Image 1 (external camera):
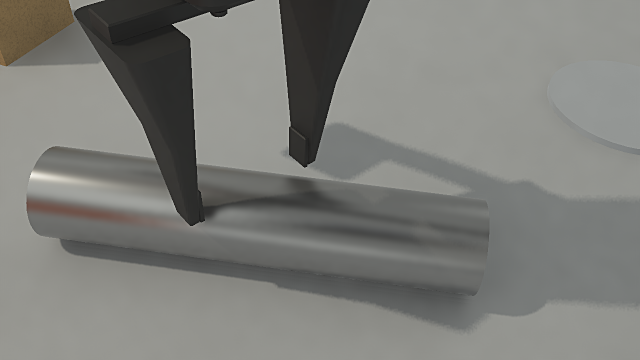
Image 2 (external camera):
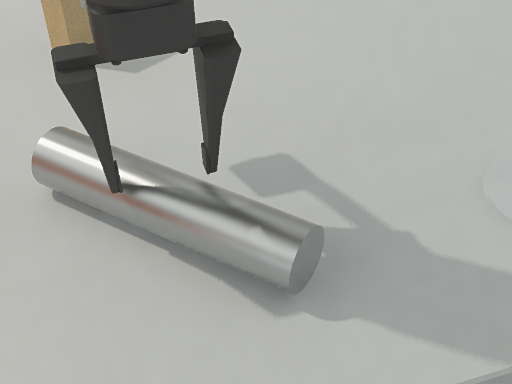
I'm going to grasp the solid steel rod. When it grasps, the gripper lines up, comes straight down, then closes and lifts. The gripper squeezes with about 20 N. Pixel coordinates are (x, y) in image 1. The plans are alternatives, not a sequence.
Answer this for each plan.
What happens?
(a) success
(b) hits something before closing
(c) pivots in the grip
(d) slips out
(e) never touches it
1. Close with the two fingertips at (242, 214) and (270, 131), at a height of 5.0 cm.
e
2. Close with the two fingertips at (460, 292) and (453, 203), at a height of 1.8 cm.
c
